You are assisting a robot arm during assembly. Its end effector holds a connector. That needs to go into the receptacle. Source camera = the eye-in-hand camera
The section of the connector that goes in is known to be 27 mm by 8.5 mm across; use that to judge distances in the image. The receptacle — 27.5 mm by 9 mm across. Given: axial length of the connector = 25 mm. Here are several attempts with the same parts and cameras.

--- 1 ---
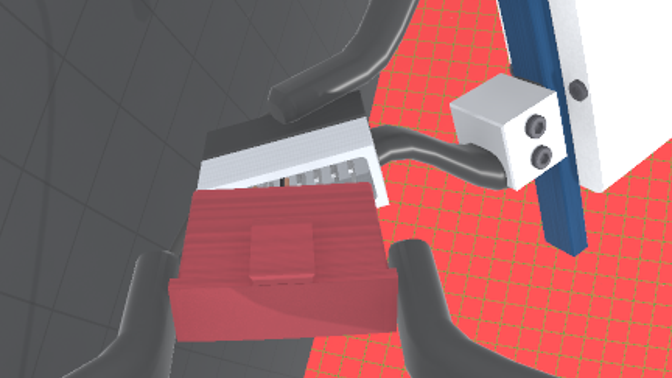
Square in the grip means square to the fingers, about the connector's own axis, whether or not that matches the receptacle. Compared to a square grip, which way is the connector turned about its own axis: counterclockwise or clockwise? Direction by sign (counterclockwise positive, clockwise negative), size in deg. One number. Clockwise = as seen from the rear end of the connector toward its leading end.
0.0
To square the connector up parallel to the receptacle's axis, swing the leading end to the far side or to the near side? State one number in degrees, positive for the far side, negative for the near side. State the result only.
0.0
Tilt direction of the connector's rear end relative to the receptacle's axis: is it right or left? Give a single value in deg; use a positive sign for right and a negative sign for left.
0.0
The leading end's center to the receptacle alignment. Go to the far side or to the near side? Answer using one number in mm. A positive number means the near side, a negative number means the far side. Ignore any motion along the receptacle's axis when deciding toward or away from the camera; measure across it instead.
-5
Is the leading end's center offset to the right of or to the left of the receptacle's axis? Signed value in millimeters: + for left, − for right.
2

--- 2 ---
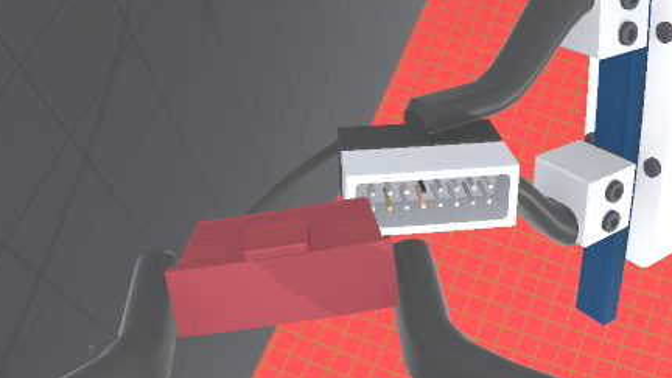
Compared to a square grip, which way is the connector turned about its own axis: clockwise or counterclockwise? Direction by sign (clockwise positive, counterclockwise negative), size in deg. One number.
-6.3
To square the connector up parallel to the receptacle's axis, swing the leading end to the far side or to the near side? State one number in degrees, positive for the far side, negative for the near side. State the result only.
-13.0
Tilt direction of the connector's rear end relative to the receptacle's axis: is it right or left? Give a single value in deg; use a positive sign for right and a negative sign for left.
1.8
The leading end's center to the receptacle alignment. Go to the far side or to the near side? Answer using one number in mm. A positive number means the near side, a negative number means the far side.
-7
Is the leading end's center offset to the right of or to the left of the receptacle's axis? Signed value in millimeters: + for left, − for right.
25

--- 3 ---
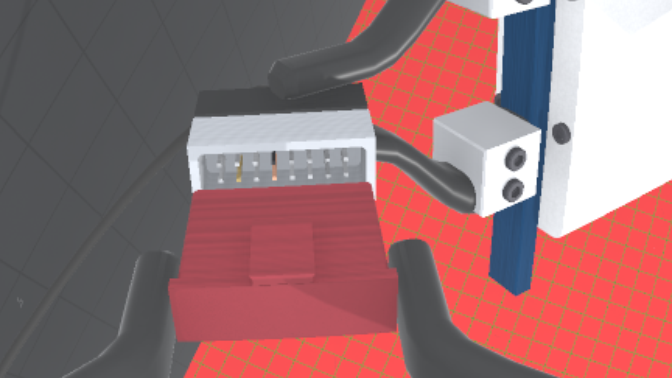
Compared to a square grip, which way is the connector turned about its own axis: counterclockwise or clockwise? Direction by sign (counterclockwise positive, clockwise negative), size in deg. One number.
0.0
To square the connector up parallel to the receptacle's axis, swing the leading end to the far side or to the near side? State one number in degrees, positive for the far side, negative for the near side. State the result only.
0.0
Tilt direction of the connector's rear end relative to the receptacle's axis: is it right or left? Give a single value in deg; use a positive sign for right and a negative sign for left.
0.0
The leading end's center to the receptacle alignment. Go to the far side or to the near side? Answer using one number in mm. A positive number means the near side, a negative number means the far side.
0
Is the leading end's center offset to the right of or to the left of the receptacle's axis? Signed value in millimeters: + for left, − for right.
0

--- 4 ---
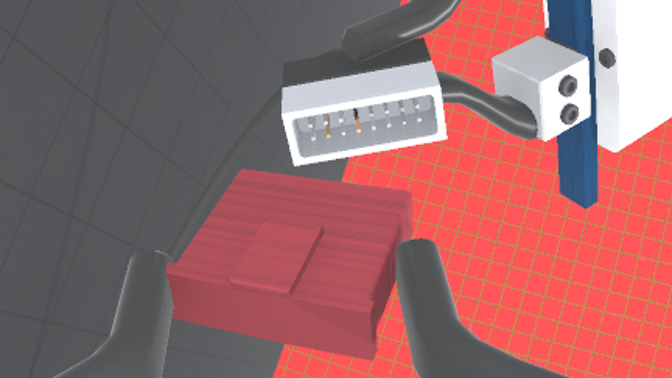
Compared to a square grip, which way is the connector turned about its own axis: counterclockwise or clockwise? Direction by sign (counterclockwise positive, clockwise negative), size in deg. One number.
4.0
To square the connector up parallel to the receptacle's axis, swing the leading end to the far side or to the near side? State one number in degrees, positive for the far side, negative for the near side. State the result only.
2.8
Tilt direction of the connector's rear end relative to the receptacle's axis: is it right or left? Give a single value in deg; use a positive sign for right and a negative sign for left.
-20.4
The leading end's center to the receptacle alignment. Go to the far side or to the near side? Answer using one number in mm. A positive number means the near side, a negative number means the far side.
-8
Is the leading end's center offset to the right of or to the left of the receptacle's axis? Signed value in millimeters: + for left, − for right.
8
